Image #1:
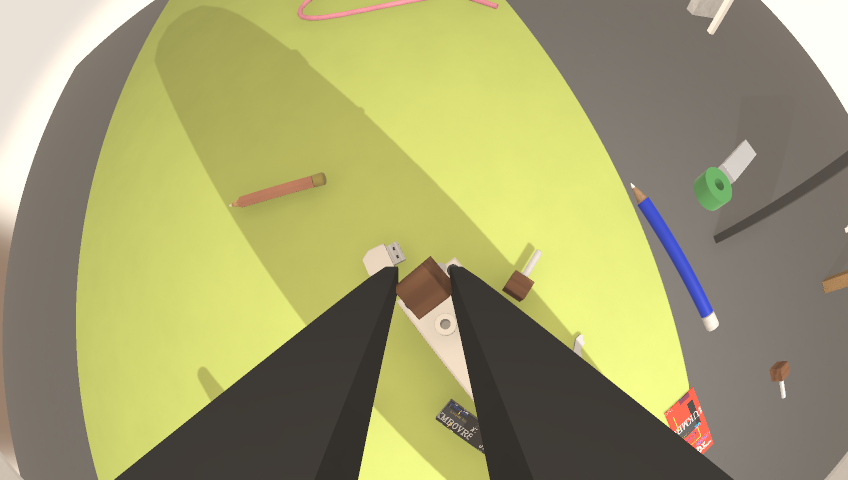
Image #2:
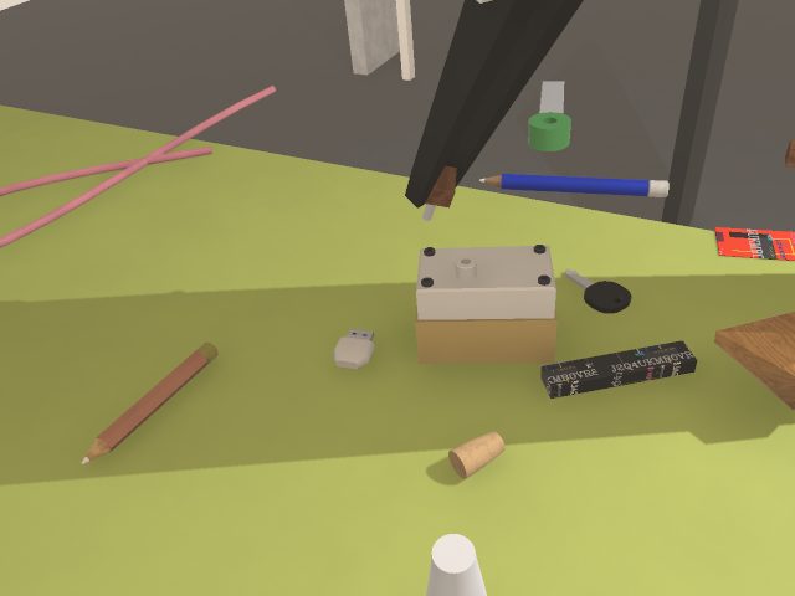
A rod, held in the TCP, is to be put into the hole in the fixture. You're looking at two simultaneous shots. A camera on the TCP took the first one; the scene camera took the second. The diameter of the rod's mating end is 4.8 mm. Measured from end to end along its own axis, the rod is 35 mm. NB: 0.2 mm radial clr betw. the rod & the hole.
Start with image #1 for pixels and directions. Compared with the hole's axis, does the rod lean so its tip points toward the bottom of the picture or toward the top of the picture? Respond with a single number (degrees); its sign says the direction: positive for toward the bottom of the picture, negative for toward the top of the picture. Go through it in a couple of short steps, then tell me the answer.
Tip at (441, 267)
30 mm back along its center line: (423, 288)
If it were straight, that would be at (437, 248)
The difference has a component of 38.0 px toward the bottom of the picture
At about 2.8 px/mm, that's 38.0 / 2.8 = 13.6 mm
Its top leans asin(13.6 / 30) = 27° that way, so its tip points toward the top of the picture
Final answer: -27
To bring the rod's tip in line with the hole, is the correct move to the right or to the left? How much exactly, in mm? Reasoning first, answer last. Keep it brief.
Tip at (441, 267), hole at (445, 324)
Gap along the axis ≈ 18.2 mm
Pushed straight in, it lands at (442, 276)
Its miss has a component of 1.9 px to the left
Scale that way ≈ 2.08 px/mm
Offset = 1.9 / 2.08 = 0.9 mm
Final answer: Right, 0.9 mm
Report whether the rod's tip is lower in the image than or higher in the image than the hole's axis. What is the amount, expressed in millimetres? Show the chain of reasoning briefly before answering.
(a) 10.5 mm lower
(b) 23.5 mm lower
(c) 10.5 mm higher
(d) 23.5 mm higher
Tip at (441, 267), hole at (445, 324)
Gap along the axis ≈ 18.2 mm
Pushed straight in, it lands at (442, 276)
Its miss has a component of 48.1 px toward the top of the picture
Scale that way ≈ 2.05 px/mm
Offset = 48.1 / 2.05 = 23.5 mm
Final answer: d
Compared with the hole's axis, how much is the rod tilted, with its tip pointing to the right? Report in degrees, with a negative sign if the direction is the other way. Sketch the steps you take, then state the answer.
Tip at (441, 267)
30 mm back along its center line: (423, 288)
If it were straight, that would be at (437, 248)
The difference has a component of 14.9 px to the left
At about 2.86 px/mm, that's 14.9 / 2.86 = 5.2 mm
Its top leans asin(5.2 / 30) = 10° that way, so its tip points to the right
Final answer: 10
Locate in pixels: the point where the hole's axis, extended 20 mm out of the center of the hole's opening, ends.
(443, 321)
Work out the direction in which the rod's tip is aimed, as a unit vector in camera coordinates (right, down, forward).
[0.26, -0.17, 0.95]
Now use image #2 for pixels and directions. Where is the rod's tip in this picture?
(426, 217)
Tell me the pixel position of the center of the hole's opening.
(466, 261)
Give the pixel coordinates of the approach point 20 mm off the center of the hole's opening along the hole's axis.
(465, 227)
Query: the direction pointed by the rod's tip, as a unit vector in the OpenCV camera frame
[-0.15, 0.43, 0.89]
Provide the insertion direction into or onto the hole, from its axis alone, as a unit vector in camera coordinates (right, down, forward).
[0.08, 0.78, 0.62]
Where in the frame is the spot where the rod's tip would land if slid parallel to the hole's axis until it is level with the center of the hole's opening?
(428, 247)
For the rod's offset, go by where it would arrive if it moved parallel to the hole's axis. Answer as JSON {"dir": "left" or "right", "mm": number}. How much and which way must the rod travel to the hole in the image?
{"dir": "right", "mm": 18.5}
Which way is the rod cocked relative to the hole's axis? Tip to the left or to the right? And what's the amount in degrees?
Left, 14 deg
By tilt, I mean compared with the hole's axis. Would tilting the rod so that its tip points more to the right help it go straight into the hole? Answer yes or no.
yes
